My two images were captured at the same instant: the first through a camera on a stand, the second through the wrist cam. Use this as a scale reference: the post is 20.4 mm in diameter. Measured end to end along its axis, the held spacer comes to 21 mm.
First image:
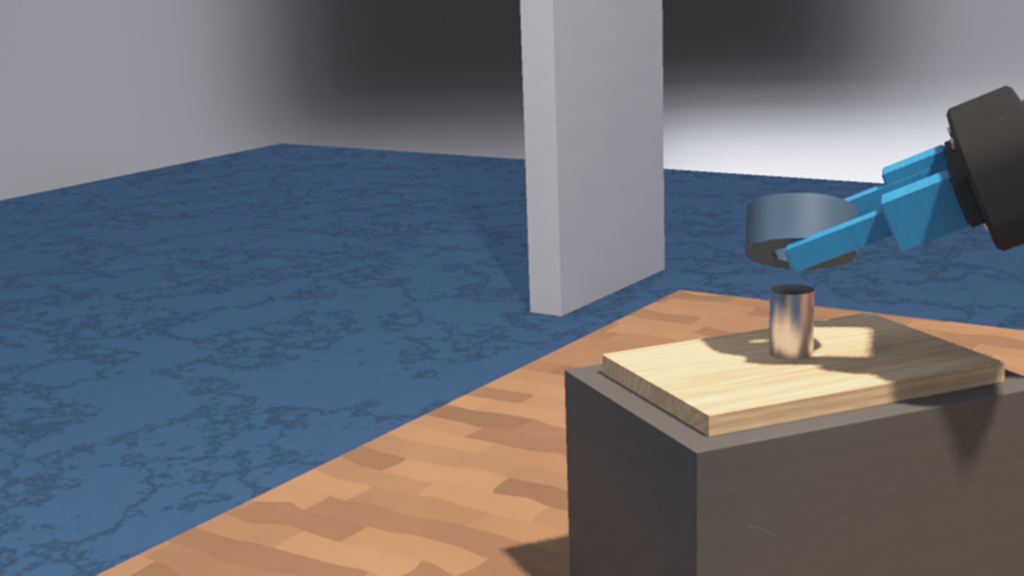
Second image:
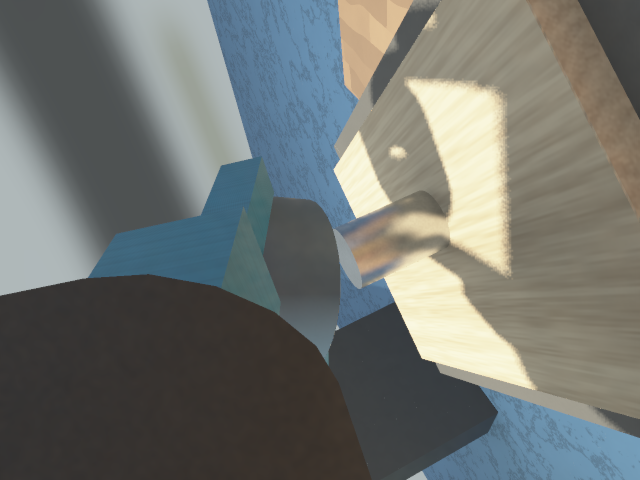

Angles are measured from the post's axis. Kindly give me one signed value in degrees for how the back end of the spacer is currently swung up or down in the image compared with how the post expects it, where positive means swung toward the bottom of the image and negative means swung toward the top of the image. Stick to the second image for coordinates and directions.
-23°
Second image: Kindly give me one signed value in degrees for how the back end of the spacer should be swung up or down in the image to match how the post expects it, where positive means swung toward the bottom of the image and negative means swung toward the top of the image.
+23°
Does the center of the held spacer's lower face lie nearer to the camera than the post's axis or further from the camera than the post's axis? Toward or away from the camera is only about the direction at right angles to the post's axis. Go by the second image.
Nearer
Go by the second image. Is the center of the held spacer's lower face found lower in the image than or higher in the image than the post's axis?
Lower
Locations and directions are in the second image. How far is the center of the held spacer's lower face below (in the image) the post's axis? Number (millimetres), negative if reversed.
1
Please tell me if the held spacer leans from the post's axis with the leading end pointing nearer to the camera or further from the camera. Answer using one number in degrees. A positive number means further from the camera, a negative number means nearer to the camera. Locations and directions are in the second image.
18
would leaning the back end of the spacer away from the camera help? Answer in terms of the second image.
yes
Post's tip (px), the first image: (792, 289)
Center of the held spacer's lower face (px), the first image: (799, 254)
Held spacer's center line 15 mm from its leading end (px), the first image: (800, 223)
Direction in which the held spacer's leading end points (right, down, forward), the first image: [-0.08, 0.97, -0.25]
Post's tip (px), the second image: (346, 258)
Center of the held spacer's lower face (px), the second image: (301, 284)
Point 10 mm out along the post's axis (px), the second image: (317, 272)
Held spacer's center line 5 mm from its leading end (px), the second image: (285, 284)
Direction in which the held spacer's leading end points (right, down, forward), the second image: [0.90, 0.05, 0.42]
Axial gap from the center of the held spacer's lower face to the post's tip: 16 mm
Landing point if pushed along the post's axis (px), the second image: (350, 262)
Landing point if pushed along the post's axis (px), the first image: (799, 289)
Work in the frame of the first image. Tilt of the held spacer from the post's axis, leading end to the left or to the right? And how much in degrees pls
1° left
